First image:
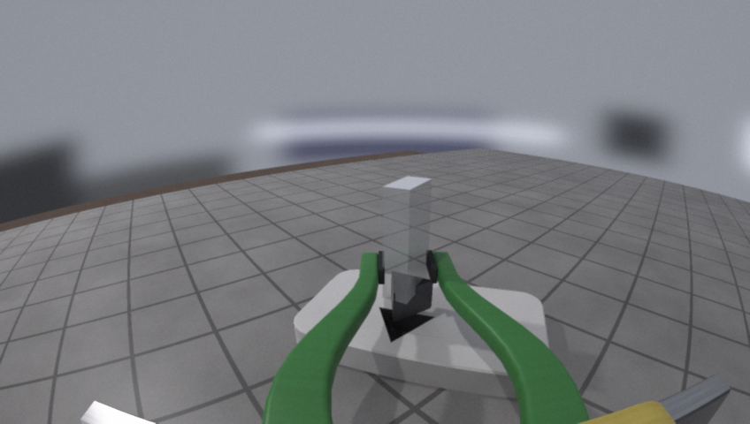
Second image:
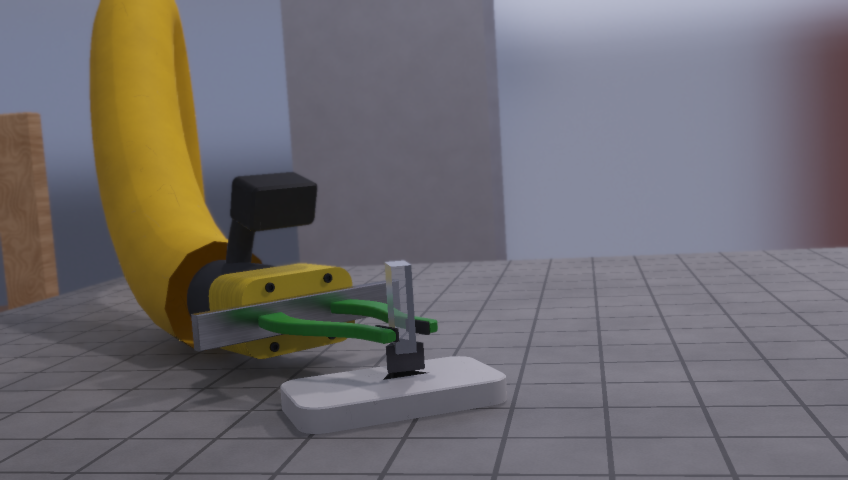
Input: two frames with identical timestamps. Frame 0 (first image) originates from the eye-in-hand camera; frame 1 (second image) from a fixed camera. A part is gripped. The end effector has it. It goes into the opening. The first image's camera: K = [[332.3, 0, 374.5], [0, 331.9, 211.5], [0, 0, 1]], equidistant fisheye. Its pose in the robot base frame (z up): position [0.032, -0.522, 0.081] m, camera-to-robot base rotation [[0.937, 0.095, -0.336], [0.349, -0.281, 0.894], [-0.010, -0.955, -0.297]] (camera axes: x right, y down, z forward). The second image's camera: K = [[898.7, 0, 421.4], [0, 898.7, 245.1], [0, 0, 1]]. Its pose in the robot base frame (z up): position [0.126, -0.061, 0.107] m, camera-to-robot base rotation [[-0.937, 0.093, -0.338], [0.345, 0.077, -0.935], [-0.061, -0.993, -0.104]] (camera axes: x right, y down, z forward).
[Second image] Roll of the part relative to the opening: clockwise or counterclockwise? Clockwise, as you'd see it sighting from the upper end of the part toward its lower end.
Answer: Clockwise

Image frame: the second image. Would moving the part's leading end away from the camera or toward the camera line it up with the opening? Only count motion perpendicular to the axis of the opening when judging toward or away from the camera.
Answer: Away

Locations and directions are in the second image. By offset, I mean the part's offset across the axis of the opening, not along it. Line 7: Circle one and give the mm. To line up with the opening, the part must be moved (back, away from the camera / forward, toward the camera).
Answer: Back, away from the camera, 3.7 mm
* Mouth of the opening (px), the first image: (401,321)
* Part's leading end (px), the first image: (405,309)
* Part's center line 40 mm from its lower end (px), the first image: (408,201)
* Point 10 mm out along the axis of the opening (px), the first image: (402,297)
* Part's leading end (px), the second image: (404,368)
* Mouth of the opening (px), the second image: (402,373)
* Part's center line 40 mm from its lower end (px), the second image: (398,277)
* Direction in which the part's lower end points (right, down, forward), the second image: [0.06, 0.99, 0.10]
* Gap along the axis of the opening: 2.8 mm
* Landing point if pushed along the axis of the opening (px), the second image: (404,375)
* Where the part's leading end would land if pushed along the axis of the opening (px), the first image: (404,315)

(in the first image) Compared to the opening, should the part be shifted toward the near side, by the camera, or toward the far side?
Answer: Toward the near side, 3.7 mm.

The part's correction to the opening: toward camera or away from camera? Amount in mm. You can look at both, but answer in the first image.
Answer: Toward camera, 3.7 mm.

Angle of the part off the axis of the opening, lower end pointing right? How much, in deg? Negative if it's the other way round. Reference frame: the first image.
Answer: 0.0
